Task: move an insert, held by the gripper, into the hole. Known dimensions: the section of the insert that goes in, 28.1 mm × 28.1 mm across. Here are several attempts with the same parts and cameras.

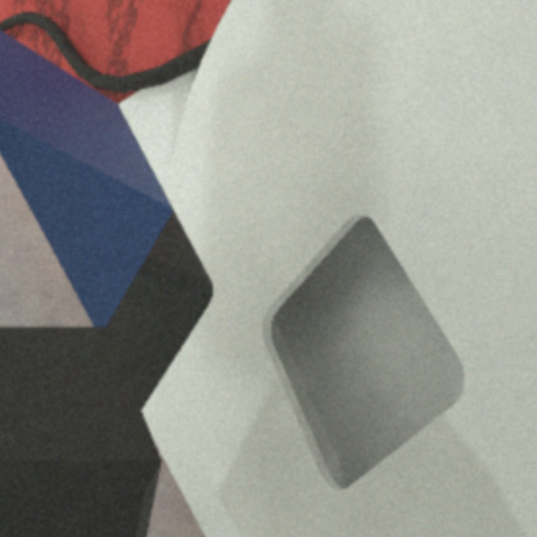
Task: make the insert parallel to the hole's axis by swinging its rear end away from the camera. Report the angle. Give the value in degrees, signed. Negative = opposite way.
-3
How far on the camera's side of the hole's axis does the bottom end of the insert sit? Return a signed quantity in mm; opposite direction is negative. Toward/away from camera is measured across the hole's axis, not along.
-6.6
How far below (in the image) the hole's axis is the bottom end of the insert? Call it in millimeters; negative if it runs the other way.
-2.0
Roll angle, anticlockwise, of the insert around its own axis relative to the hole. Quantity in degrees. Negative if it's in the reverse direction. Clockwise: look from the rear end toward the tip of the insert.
15
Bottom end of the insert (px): (148, 308)
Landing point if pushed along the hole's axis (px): (317, 332)

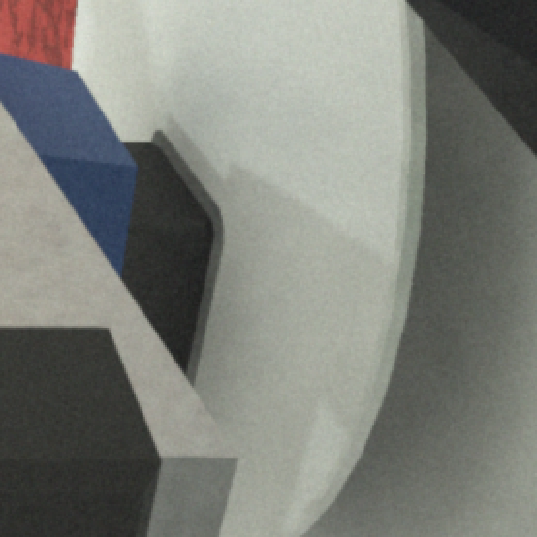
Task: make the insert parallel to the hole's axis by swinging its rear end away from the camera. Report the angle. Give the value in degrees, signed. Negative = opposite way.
0
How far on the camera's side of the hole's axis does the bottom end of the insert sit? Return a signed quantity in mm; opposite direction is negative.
0.0
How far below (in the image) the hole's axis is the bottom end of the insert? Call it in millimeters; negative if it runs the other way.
0.0
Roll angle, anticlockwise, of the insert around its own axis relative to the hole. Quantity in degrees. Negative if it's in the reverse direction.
0
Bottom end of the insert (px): (169, 256)
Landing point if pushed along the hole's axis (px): (170, 256)

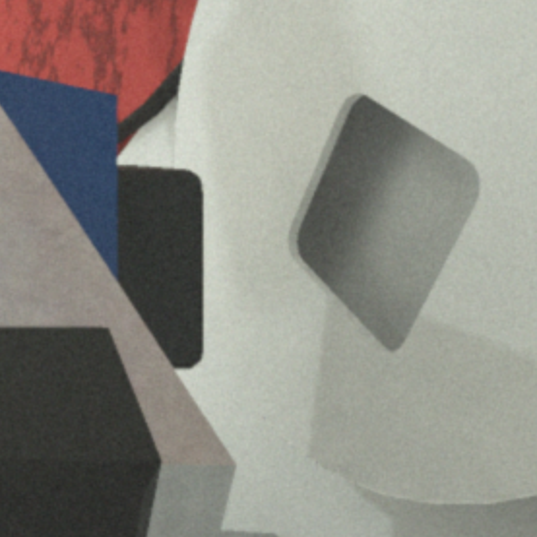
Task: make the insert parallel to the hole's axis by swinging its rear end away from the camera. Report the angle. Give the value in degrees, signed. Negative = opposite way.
-7
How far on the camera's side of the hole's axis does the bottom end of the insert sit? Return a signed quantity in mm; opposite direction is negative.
-3.4
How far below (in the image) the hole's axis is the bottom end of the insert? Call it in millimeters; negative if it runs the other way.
9.9
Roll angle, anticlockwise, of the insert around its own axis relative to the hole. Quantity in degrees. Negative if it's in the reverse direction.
25
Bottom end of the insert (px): (169, 257)
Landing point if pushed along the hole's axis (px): (350, 277)

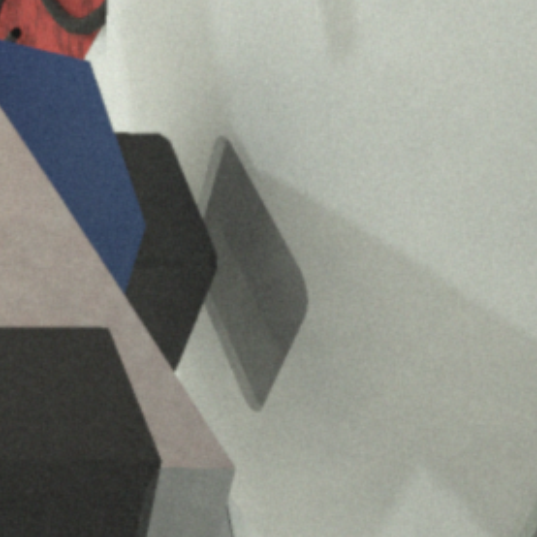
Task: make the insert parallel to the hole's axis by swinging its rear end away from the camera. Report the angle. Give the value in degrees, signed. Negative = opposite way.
1
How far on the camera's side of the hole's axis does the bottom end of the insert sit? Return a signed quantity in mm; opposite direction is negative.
-2.6
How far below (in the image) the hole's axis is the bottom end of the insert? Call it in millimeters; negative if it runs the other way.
-3.7
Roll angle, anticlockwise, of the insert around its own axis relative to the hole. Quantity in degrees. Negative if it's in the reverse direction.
3
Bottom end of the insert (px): (170, 253)
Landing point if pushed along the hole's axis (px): (226, 248)

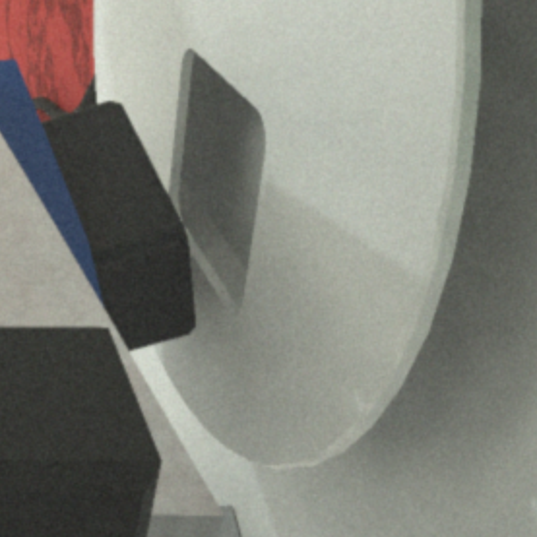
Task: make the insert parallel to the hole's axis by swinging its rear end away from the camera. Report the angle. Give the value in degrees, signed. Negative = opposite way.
-8
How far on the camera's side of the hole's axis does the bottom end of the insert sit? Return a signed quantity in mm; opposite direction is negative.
-1.7
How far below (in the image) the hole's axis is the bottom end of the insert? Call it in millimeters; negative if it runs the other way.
5.5
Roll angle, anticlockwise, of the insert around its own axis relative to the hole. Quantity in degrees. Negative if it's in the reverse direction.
-22
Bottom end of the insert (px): (157, 214)
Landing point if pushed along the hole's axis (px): (208, 211)

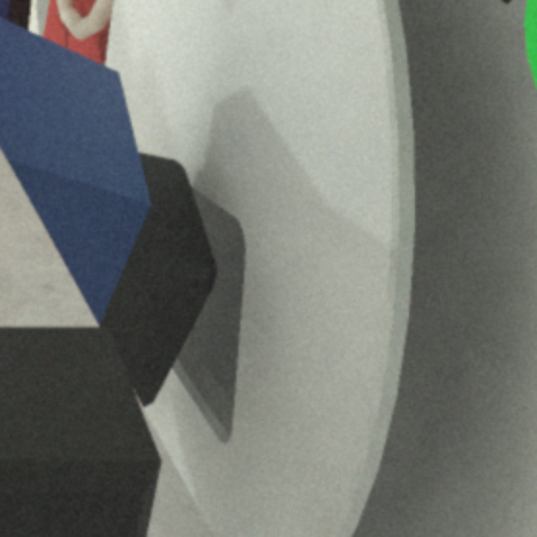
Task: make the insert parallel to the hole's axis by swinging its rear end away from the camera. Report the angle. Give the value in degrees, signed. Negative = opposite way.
4
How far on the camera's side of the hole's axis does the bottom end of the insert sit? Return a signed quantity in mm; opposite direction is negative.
1.7
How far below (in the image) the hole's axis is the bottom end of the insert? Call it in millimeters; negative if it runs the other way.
-2.6
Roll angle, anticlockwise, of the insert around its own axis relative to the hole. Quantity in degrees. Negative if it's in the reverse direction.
-23
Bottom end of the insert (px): (166, 282)
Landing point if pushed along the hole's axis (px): (202, 283)

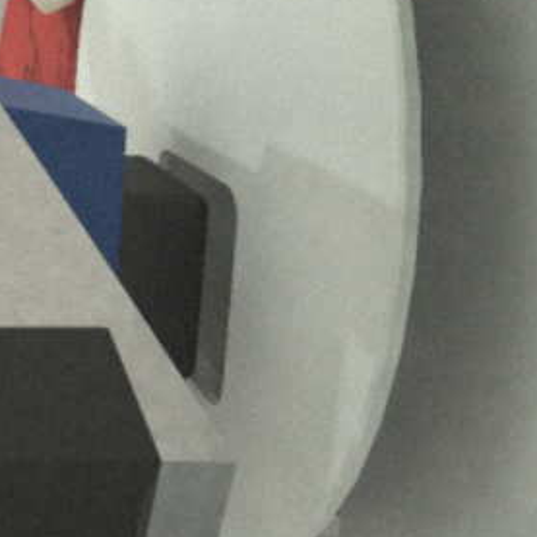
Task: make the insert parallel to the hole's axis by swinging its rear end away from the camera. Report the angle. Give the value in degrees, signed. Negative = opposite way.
0
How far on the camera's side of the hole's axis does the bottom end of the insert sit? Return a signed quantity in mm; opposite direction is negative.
-1.5
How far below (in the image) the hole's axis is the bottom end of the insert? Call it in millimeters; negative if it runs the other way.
-1.0
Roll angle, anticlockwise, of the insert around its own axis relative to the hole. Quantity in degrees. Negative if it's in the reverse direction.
-1
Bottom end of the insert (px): (168, 260)
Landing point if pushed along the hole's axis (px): (182, 260)

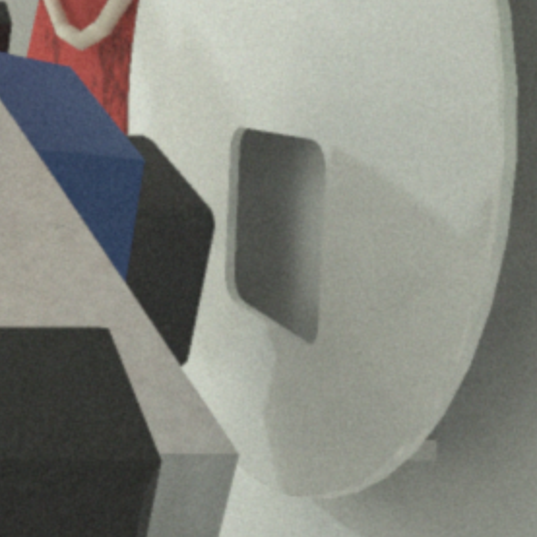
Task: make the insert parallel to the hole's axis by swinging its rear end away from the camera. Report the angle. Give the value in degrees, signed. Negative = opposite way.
2
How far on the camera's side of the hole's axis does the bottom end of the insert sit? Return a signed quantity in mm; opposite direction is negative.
6.2
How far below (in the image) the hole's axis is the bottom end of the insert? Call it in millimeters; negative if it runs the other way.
3.1
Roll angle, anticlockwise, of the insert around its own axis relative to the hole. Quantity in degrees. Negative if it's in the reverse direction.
-20
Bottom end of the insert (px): (166, 246)
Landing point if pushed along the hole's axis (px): (289, 247)
